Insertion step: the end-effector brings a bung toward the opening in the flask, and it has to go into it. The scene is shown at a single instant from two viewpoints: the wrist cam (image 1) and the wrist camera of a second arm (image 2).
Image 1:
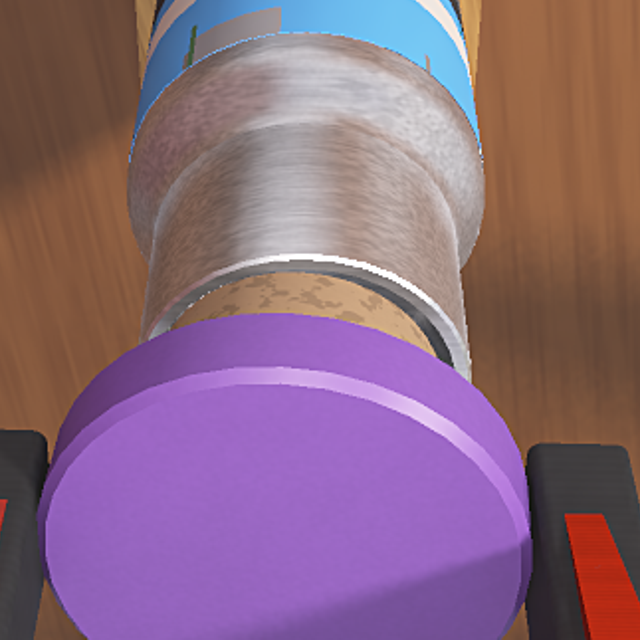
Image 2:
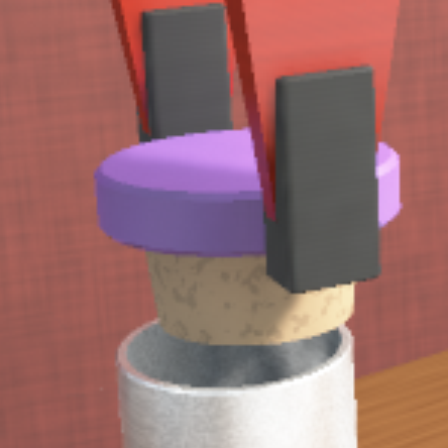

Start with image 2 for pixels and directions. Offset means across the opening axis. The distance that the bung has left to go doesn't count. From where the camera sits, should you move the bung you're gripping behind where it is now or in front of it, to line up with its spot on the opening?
In front

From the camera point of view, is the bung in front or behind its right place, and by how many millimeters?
Behind, 1.9 mm

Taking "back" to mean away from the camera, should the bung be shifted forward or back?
forward

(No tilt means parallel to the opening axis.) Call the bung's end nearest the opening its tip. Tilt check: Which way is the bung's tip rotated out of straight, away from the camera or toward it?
The tip is rotated 3.3° toward the camera.

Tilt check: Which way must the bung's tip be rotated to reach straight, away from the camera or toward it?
The tip must be rotated 3.3° away from the camera.

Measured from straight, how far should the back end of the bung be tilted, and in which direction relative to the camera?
3.3°, toward the camera

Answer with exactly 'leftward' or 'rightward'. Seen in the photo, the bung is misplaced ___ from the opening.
rightward

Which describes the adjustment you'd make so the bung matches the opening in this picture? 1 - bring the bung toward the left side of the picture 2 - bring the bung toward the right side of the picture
1
